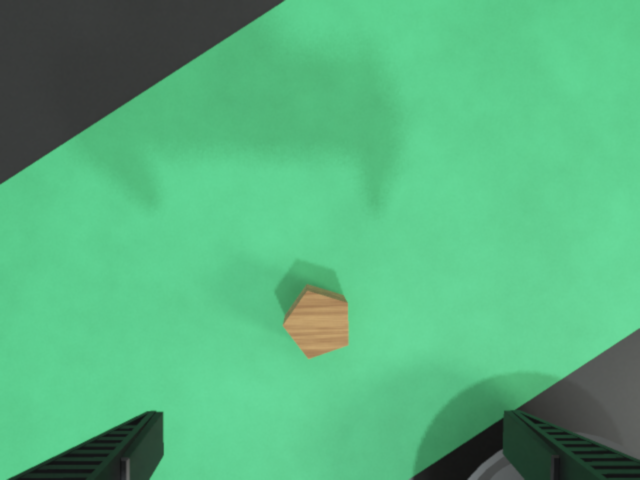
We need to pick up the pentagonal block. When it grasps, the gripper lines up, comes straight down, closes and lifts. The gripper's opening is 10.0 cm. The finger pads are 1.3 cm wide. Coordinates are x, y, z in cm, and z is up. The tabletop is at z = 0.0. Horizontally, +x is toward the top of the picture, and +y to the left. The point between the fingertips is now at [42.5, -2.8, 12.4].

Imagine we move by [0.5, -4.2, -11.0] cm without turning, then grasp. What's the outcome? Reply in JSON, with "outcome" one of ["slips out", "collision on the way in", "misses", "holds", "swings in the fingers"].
{"outcome": "collision on the way in"}
